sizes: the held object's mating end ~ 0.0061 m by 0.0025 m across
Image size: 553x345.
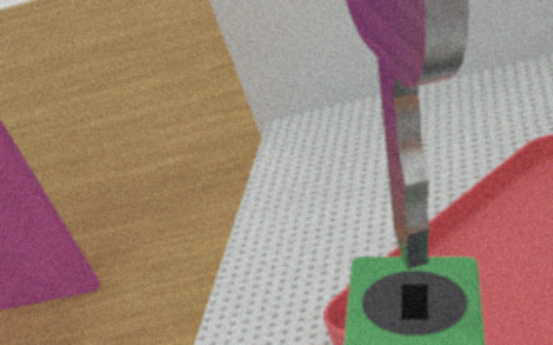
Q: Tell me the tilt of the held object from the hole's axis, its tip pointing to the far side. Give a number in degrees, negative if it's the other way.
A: 0
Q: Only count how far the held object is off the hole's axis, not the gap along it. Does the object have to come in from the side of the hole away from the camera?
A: Yes
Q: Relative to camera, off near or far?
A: Far
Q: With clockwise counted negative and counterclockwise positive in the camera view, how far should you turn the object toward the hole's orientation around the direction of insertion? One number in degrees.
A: -21°
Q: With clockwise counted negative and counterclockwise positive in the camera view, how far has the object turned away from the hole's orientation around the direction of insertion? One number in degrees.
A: +21°
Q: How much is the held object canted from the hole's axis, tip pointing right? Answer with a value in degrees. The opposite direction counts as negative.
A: 4
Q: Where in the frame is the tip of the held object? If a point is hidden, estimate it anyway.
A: [415, 262]
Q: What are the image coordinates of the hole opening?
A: [414, 302]
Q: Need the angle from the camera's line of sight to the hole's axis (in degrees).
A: 53
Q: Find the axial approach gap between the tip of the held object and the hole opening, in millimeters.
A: 4.1
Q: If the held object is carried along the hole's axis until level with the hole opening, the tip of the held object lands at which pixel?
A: [415, 292]
